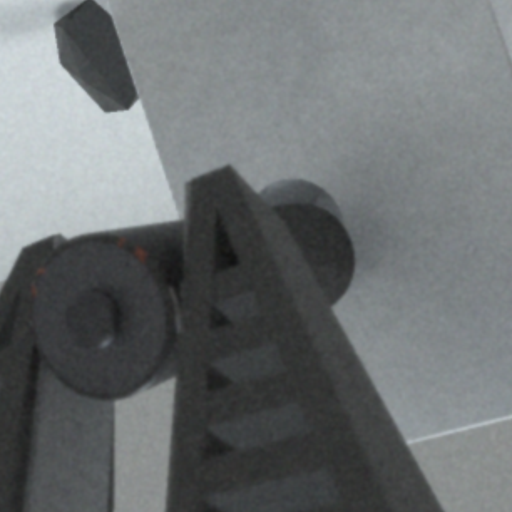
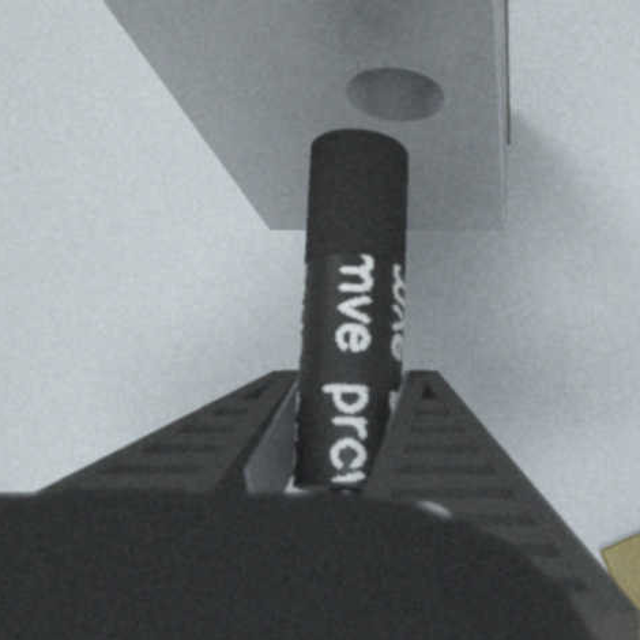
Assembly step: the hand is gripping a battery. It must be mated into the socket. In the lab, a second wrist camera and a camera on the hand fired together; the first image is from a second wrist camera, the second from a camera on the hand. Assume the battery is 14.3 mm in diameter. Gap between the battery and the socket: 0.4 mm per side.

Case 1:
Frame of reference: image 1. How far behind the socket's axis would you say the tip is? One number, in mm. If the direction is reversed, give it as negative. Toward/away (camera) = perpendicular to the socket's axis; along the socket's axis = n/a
-4.7
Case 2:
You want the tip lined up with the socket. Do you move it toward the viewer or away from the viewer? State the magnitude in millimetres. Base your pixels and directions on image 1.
4.7 mm away
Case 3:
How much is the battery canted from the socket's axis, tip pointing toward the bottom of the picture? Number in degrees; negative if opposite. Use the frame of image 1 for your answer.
0
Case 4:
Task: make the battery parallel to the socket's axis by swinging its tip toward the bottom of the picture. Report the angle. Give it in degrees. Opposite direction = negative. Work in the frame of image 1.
0
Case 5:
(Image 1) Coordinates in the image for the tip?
[302, 258]
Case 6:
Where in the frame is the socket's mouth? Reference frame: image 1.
[293, 232]
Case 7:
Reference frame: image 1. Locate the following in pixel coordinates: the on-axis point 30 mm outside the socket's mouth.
[200, 253]
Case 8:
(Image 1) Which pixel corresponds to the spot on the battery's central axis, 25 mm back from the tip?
[220, 282]
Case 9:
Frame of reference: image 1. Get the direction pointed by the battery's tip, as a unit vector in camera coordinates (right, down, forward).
[0.42, -0.08, 0.90]
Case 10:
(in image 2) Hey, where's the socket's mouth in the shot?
[395, 96]
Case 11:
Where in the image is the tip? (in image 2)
[360, 151]
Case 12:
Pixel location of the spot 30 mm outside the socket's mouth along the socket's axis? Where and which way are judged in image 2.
[389, 280]
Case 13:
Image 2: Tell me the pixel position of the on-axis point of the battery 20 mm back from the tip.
[354, 280]
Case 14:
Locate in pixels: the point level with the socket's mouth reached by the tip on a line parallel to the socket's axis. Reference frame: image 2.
[363, 81]
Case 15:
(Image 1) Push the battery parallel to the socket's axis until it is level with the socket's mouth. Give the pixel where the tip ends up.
[330, 250]
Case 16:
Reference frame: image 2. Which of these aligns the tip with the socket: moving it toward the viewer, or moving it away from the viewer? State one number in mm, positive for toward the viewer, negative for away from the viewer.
-3.2
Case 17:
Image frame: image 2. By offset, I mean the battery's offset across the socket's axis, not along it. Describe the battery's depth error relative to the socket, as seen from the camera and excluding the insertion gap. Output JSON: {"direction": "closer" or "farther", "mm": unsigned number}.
{"direction": "closer", "mm": 3.2}
